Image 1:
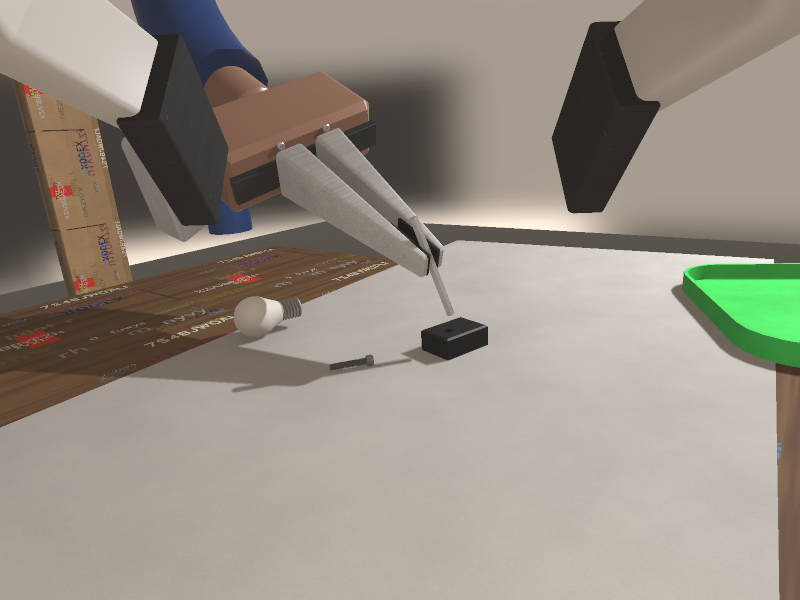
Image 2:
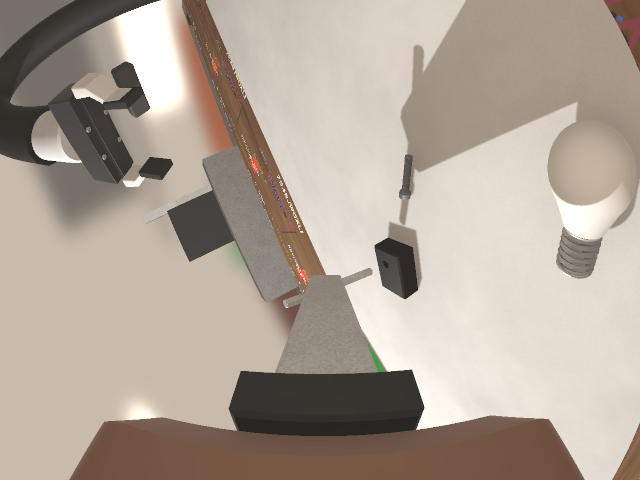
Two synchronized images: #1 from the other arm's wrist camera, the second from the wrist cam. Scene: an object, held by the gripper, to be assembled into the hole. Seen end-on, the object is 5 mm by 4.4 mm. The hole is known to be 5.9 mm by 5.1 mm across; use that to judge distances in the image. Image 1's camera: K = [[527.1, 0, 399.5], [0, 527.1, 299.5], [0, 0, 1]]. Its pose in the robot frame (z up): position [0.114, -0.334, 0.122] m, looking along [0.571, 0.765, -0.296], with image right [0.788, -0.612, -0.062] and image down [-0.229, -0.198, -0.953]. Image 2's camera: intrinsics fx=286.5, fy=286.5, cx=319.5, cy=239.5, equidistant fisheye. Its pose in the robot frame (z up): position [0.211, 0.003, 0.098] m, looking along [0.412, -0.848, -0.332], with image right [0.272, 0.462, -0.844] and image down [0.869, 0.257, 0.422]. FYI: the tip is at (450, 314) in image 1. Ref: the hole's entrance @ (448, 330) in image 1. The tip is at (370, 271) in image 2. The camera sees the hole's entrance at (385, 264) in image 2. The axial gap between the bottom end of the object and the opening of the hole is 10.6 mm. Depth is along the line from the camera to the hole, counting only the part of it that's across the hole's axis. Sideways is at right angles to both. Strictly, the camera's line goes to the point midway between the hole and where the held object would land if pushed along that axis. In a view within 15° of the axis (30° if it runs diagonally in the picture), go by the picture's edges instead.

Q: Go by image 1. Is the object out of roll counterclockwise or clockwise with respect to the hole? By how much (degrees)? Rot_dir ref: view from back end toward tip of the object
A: Hard to tell from this view: somewhere between 14° clockwise and 16° counterclockwise. I'd look again from closer, or from another side.

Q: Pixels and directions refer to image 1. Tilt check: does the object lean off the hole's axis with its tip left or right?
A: Right

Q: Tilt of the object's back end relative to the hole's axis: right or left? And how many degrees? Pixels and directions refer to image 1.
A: 18° left

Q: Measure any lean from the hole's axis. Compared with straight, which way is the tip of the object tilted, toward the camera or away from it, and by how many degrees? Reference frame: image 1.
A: Away from the camera, 4°

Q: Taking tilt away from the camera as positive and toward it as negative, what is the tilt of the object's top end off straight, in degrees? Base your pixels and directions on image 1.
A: -4°

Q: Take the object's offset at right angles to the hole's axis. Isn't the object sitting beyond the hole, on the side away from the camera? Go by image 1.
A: No

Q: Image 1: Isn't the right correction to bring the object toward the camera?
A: No
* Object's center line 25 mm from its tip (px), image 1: (435, 275)
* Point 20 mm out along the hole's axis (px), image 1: (447, 297)
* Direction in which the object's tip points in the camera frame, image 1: [0.37, 0.88, 0.31]
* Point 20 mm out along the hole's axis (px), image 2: (360, 280)
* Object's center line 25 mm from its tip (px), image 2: (338, 283)
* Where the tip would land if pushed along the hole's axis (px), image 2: (383, 263)
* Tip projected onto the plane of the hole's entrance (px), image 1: (451, 331)
